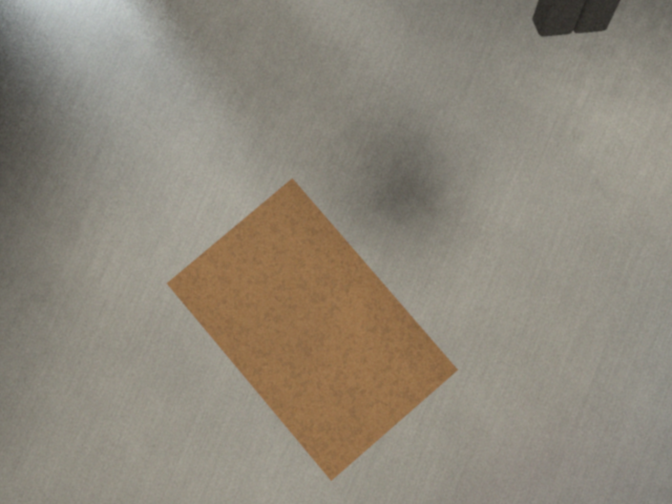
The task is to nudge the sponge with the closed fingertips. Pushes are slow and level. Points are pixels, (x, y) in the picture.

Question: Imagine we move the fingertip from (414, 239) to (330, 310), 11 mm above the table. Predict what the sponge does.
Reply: It slides along with almost no turn.
